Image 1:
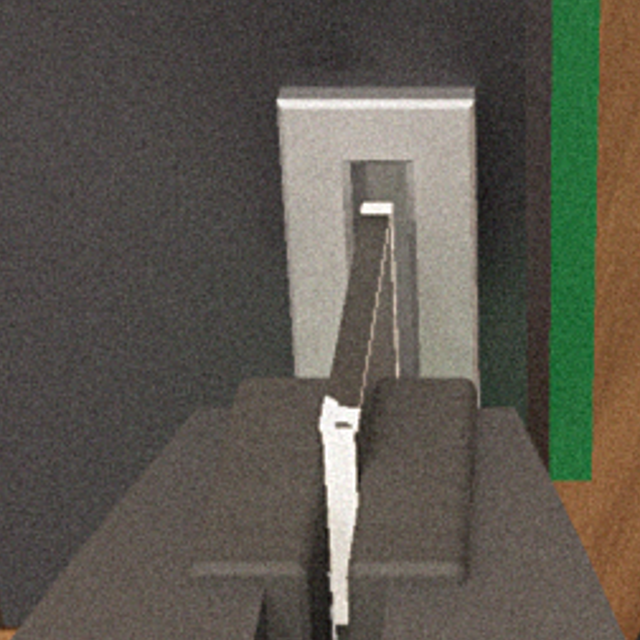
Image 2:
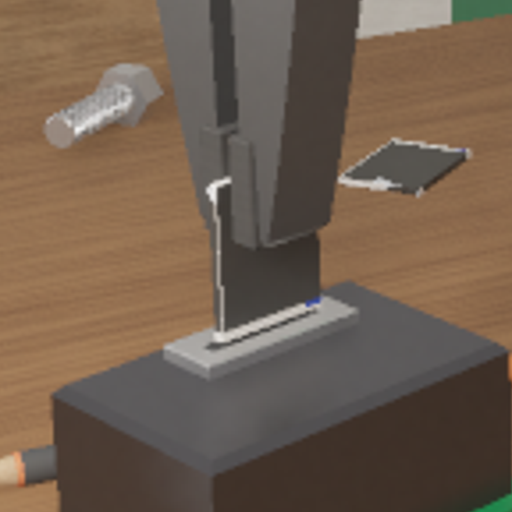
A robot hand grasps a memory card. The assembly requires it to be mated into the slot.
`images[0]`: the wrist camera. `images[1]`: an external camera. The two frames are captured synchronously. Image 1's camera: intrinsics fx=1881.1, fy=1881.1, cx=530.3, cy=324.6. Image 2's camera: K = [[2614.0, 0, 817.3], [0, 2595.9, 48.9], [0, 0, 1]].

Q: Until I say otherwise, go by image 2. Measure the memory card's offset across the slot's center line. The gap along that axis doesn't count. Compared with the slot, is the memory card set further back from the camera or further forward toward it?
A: Further back
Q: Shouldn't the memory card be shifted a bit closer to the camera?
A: Yes
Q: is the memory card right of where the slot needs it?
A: yes
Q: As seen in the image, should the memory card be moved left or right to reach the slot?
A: Left
